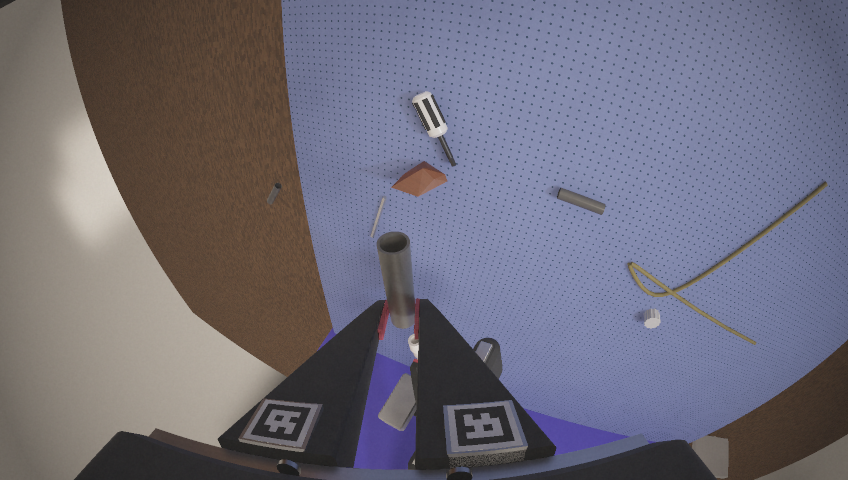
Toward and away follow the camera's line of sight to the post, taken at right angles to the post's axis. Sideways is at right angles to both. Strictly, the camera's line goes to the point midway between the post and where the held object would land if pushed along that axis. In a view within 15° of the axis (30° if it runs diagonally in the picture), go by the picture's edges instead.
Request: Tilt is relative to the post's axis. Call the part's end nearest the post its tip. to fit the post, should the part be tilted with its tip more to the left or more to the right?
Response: right

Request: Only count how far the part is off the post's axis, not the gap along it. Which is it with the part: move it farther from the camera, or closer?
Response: Move it closer to the camera, 1 mm.
